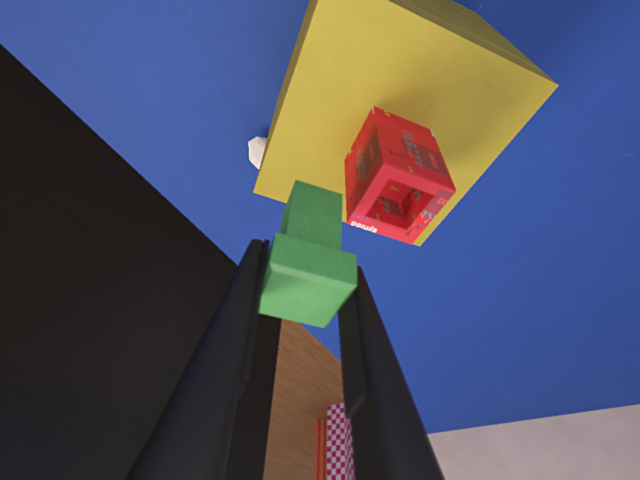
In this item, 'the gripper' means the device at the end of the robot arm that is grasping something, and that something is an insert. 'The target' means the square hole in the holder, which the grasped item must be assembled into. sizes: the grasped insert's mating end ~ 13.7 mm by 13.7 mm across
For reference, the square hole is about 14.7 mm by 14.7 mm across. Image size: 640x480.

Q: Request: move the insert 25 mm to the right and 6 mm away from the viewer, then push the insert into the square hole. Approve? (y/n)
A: No. Tilt the insert's tail end 2° to the right and 2° toward the viewer, pivoting on its leading end. Twist it 3° clockwise, as seen from its tail end. Then make that move, and slide it straight in.
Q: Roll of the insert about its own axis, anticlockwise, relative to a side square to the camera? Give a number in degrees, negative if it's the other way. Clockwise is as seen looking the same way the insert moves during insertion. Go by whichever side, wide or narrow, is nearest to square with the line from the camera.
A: -13
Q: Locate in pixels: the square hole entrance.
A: (399,208)
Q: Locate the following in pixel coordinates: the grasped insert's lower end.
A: (311,204)
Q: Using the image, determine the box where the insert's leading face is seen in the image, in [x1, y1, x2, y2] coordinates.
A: [282, 179, 342, 226]
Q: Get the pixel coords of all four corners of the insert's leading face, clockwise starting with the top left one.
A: (295,179), (342,194), (325,226), (282,213)
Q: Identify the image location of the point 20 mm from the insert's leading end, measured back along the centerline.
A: (305,257)
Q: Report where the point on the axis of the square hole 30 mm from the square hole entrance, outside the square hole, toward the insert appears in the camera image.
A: (415,288)
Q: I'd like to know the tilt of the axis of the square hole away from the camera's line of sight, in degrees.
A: 40°
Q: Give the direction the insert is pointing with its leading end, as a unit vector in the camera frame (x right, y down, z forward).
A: [0.07, -0.73, 0.68]
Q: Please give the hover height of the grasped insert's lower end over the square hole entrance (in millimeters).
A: 3 mm
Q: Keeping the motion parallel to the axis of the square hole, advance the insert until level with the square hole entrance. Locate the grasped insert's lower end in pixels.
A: (312,198)
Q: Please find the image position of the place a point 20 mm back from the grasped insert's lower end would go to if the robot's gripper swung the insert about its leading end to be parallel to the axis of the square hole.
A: (308,255)
